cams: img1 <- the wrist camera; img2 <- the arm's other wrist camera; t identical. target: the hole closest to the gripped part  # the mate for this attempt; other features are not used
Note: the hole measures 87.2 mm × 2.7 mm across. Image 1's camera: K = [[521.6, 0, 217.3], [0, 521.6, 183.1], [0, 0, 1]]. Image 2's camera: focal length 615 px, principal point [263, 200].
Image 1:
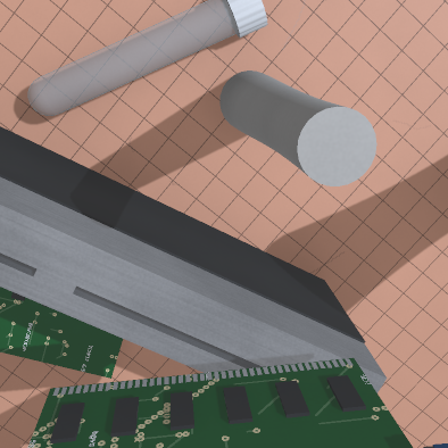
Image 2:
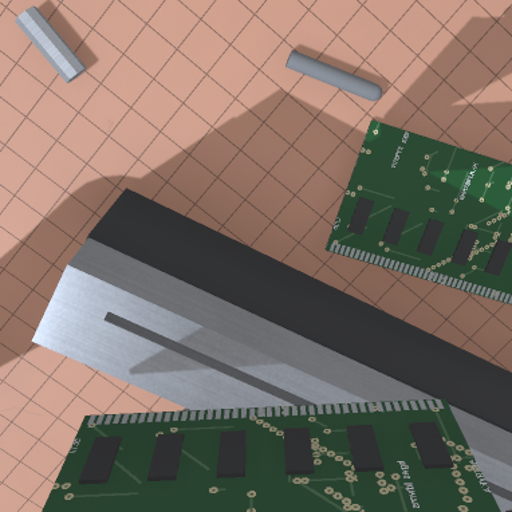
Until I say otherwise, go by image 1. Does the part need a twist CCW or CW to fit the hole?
It needs a 30° twist CW.
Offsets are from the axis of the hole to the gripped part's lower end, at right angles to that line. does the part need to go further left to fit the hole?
no
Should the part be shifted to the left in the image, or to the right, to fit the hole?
It should be shifted to the right.
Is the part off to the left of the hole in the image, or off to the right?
It's off to the left.
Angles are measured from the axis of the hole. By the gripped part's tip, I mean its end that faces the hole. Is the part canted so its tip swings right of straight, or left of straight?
Left
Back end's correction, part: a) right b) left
b
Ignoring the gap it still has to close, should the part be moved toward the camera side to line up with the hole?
Yes
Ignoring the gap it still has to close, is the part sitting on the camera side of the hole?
No
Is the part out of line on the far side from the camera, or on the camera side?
On the far side from the camera, 1.2 mm.
